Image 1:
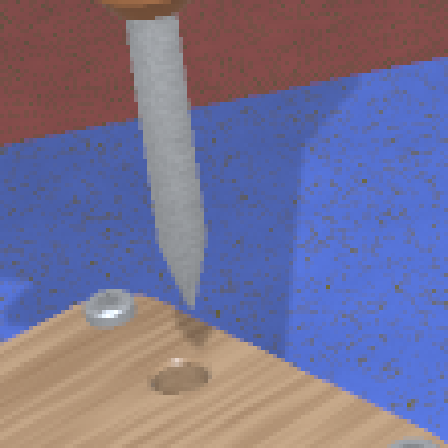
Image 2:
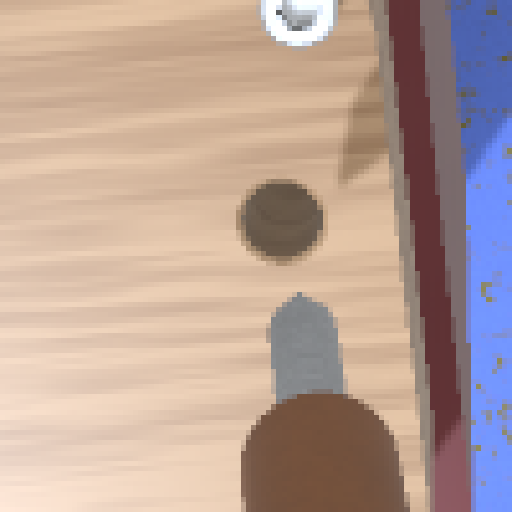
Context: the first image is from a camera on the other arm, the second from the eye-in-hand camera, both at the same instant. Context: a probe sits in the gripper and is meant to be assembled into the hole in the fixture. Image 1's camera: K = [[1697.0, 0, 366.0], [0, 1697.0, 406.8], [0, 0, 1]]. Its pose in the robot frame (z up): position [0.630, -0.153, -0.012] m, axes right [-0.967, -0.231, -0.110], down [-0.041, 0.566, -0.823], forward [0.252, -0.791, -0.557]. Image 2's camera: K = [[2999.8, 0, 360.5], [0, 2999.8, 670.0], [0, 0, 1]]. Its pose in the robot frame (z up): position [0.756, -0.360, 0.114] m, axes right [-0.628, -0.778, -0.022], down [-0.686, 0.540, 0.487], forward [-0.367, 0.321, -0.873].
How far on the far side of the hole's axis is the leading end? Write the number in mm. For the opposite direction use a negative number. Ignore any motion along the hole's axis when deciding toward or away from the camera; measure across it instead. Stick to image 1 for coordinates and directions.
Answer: -2
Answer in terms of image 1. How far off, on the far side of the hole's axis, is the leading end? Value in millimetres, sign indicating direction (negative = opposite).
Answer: -2
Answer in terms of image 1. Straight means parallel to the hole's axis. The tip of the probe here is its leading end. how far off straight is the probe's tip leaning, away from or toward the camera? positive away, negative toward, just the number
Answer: -5°
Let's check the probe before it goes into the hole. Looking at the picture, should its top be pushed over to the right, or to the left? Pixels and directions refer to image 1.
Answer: Left
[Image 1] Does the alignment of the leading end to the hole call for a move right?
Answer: no
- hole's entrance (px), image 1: (179, 375)
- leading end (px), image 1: (191, 306)
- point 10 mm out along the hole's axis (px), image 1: (163, 297)
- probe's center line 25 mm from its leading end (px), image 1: (160, 79)
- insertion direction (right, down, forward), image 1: [0.11, 0.82, 0.56]
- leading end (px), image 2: (298, 297)
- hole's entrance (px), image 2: (282, 222)
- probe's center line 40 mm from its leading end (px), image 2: (324, 502)
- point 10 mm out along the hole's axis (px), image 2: (276, 268)
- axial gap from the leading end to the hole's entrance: 9 mm
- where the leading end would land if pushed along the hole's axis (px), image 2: (303, 253)
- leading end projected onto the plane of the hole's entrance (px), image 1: (205, 378)
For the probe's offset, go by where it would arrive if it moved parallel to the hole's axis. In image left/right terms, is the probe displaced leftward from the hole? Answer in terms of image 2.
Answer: No
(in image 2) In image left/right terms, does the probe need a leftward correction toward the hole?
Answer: Yes
